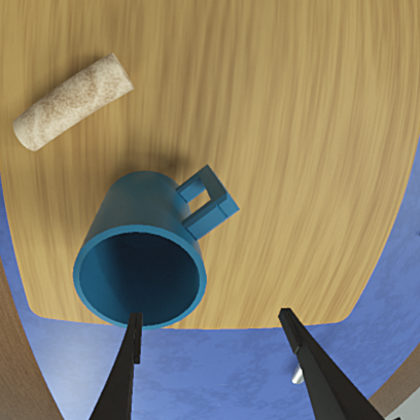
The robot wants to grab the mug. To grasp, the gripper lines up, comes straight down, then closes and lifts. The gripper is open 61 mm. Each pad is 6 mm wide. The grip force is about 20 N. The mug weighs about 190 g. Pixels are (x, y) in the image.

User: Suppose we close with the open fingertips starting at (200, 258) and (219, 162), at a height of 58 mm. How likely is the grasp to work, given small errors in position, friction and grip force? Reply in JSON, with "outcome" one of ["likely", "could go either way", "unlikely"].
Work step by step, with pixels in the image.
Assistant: Way in: a finger hits the mug at (203, 292).
Answer: {"outcome": "unlikely"}
